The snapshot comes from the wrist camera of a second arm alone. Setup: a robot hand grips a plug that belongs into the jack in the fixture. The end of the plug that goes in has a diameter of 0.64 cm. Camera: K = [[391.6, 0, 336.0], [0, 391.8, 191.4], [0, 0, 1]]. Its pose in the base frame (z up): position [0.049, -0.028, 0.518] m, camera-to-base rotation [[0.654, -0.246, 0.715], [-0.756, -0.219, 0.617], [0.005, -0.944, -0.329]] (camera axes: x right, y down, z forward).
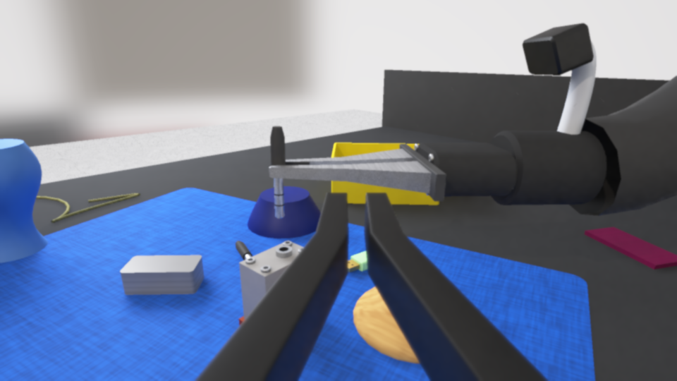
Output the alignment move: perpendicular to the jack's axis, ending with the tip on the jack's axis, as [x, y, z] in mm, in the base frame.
[1.8, -0.6, 0.0]
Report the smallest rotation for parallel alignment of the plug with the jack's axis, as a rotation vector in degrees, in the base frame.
[0, -2, 0]
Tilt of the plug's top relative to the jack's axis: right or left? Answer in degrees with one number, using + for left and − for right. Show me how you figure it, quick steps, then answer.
Tip at (279, 217)
50 mm back along its center line: (277, 145)
If it were straight, that would be at (276, 145)
The difference has a component of 1.2 px right
At about 1.56 px/mm, that's 1.2 / 1.56 = 0.8 mm
Its top leans asin(0.8 / 50) = 1° that way, so its tip points left
Answer: -1
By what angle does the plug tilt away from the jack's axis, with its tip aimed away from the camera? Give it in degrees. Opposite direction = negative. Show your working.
If it were straight, the plug would be seen about 67° from end-on
It's seen about 69° from end-on
Its top leans 69 - 67 = 2° away from the camera, so its tip points towards the camera
Answer: -2
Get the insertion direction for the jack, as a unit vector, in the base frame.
[0.00, 0.00, -1.00]
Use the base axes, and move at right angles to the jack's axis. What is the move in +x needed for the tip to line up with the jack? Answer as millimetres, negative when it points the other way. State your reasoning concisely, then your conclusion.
Move right ≈ 1.8 mm, along [0.76, -0.65, 0.00]
Move away from the camera ≈ 0.7 mm, along [0.65, 0.76, 0.00]
x: 1.8 × 0.76 + 0.7 × 0.65 = 1.8 mm
Answer: +1.8
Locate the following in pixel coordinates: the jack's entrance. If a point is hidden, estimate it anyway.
(283, 249)
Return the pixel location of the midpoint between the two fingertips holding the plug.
(270, 168)
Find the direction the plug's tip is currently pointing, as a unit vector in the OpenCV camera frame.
[-0.02, 0.95, 0.30]
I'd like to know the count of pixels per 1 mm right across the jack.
1.4
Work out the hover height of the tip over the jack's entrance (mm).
25.1
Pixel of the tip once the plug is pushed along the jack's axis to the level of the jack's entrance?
(281, 249)
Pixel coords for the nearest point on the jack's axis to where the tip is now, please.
(282, 216)
